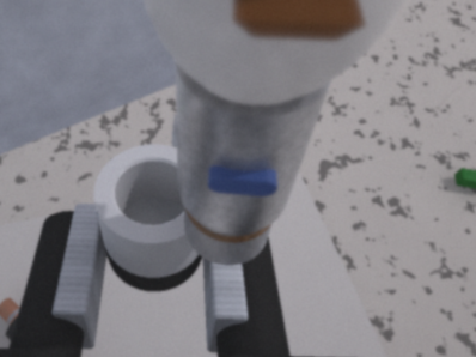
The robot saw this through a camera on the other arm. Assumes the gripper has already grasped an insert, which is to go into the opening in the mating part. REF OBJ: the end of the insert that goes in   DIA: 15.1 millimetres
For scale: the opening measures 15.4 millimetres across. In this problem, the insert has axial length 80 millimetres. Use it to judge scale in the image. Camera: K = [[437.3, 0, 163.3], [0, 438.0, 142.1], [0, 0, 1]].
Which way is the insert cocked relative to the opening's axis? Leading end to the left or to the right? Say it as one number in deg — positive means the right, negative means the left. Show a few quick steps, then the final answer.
Leading end at (225, 227)
30 mm back along its center line: (243, 116)
If it were straight, that would be at (250, 111)
The difference has a component of 6.5 px to the left
At about 7.88 px/mm, that's 6.5 / 7.88 = 0.8 mm
Its back end leans asin(0.8 / 30) = 2° that way, so its leading end points to the right
=> 2

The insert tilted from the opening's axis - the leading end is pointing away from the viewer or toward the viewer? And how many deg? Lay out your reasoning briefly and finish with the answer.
If it were straight, the insert would be seen about 30° from end-on
It's seen about 28° from end-on
Its back end leans 30 - 28 = 2° toward the viewer, so its leading end points away from the viewer
=> away, 2 degrees

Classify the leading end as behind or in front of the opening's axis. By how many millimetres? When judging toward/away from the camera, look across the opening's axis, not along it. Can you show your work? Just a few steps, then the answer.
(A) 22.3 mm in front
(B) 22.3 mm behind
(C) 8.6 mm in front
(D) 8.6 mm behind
Leading end at (225, 227), opening at (152, 189)
Gap along the axis ≈ 2.6 mm
Pushed straight in, it lands at (224, 234)
Its miss has a component of 38.5 px toward the viewer
Scale that way ≈ 4.49 px/mm
Offset = 38.5 / 4.49 = 8.6 mm
=> C

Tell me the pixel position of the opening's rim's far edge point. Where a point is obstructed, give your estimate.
(156, 159)

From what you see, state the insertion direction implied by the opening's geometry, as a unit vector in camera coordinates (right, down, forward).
[0.00, 0.64, 0.77]

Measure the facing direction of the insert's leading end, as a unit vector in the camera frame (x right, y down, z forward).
[0.03, 0.62, 0.78]

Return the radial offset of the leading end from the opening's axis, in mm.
16.7 mm
